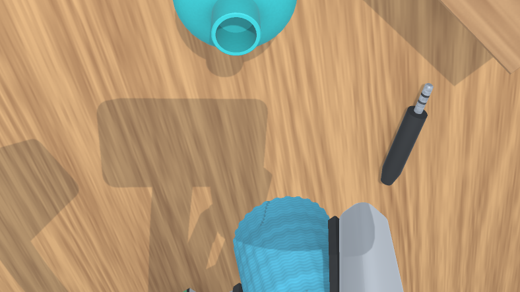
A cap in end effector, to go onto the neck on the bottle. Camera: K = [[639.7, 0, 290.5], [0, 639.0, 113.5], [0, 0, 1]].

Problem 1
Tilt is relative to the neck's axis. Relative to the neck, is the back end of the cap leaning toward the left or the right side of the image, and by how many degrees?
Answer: Toward the right side, 8.5 degrees
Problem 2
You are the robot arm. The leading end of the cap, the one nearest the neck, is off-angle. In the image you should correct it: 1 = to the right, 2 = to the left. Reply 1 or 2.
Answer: 1
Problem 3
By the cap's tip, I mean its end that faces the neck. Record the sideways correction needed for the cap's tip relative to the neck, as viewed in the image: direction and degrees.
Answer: Right, 8.5°
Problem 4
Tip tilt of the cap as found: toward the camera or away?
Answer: As found, the tip is tilted 7.8° away from the camera.
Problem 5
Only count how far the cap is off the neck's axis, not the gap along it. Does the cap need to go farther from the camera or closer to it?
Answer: Closer to the camera, by 1.0 mm.
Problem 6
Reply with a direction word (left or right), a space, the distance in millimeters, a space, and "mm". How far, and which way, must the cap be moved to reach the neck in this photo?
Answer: left 7.8 mm
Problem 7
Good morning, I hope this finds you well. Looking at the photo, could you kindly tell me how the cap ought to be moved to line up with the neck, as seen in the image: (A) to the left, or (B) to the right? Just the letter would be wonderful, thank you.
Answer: A
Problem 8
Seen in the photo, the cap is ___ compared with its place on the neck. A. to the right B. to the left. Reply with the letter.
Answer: A
